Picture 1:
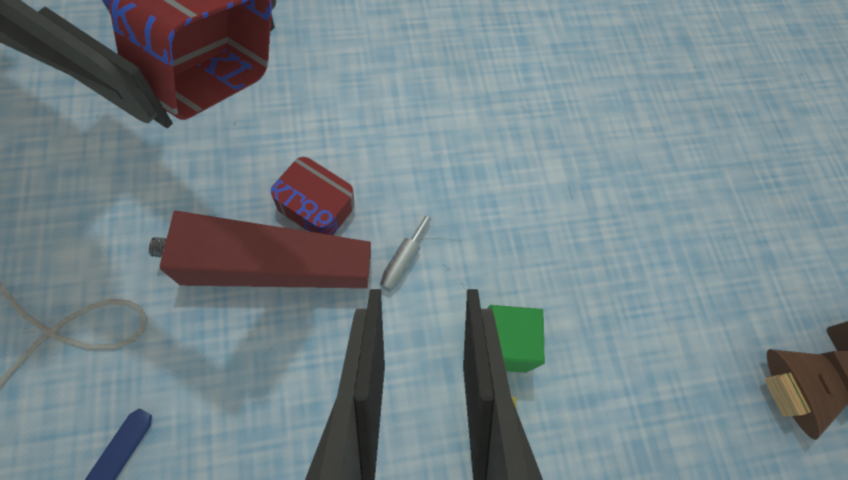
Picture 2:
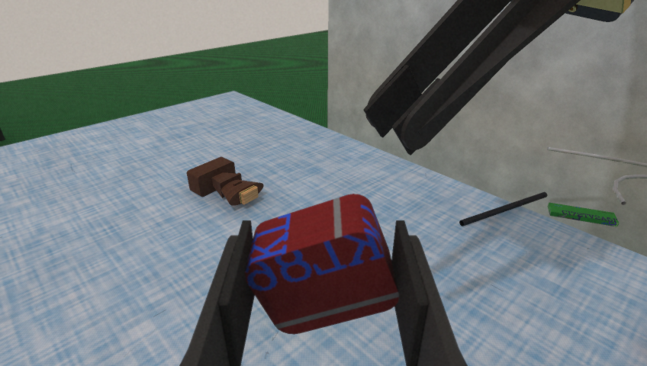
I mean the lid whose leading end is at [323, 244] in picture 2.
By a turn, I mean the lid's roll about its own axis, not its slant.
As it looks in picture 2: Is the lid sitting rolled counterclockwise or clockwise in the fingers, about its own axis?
Counterclockwise
